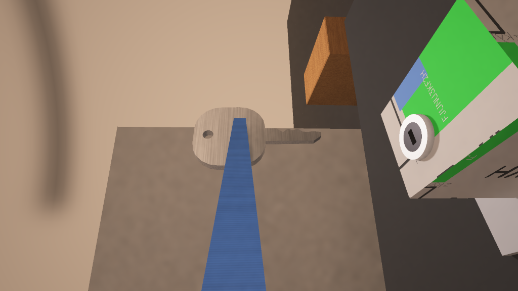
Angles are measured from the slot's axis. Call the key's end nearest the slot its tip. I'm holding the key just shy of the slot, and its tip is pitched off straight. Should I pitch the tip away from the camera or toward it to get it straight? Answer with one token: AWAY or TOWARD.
AWAY
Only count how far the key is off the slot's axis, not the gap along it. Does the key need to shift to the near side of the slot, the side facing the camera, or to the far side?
far
